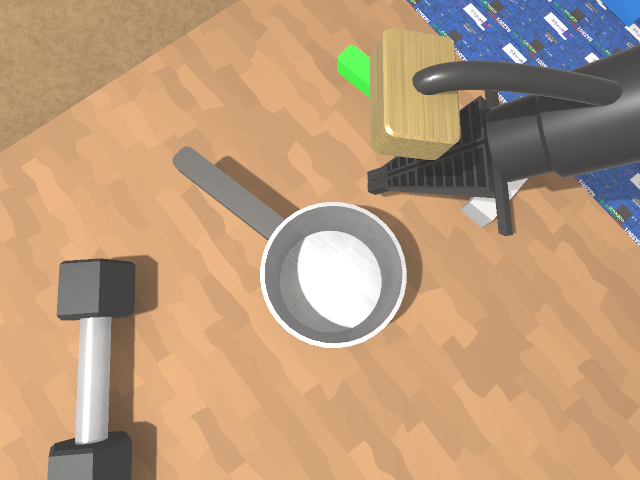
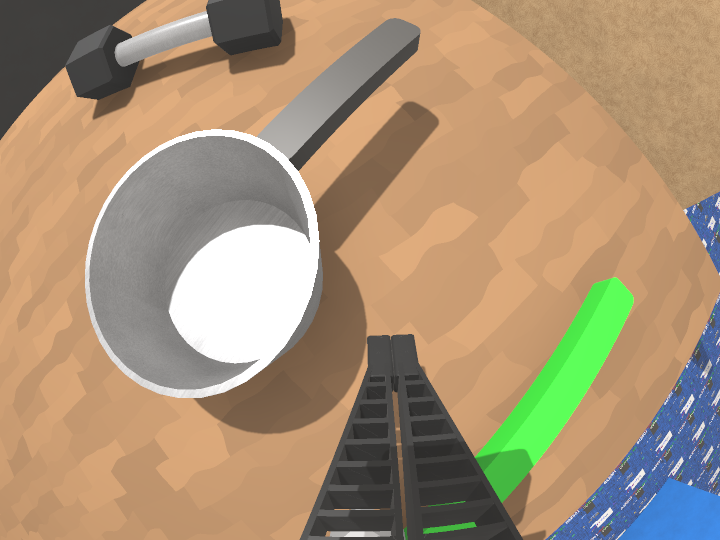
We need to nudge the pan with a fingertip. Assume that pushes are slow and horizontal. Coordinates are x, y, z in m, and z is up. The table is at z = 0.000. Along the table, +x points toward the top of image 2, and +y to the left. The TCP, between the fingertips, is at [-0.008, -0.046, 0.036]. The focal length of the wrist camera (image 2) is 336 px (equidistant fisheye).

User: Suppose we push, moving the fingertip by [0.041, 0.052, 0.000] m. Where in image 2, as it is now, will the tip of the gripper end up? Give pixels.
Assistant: [278, 254]

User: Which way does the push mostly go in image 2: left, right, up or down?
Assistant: left

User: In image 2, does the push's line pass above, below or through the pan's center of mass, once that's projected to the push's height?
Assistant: Above it

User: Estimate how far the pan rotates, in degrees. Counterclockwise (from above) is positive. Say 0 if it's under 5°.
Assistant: 9

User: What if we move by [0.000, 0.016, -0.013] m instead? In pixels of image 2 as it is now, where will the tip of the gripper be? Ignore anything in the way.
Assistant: [355, 344]
